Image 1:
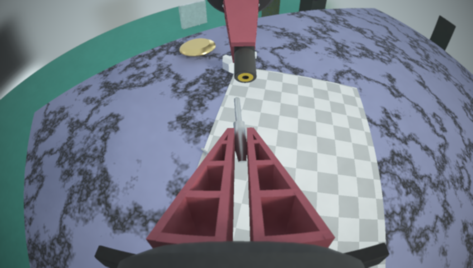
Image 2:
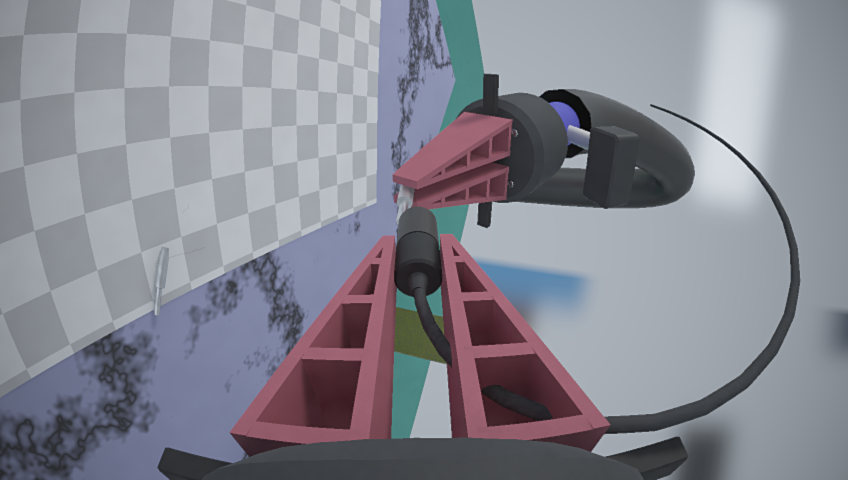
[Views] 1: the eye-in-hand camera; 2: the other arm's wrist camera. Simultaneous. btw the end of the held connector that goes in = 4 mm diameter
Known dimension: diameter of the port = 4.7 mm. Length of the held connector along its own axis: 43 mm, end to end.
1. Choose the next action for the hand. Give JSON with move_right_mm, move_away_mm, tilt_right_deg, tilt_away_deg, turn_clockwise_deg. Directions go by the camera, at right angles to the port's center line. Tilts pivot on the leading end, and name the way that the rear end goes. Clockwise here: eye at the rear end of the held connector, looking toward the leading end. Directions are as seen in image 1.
{"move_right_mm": 6.0, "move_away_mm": -7.3, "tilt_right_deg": -4, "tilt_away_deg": 4, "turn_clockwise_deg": 0}
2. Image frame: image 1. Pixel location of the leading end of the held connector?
(236, 98)
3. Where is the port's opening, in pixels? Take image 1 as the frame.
(245, 77)
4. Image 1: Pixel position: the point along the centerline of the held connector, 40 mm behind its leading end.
(241, 157)
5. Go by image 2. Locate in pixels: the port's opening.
(417, 223)
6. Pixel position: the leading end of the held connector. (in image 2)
(400, 223)
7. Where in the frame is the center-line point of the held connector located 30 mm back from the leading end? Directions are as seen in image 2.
(406, 191)
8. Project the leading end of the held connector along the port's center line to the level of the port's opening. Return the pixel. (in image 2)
(399, 237)
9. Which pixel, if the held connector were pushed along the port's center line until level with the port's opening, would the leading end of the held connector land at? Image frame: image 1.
(236, 83)
